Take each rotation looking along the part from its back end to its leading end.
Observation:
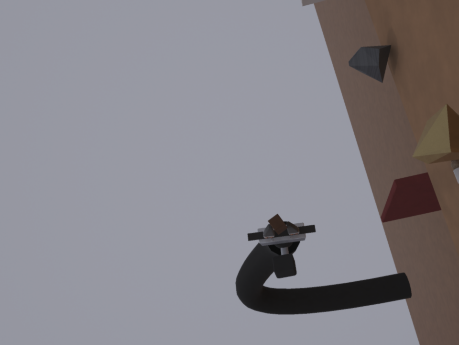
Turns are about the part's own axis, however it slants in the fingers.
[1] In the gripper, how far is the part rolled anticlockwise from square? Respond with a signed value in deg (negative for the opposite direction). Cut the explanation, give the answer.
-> -28
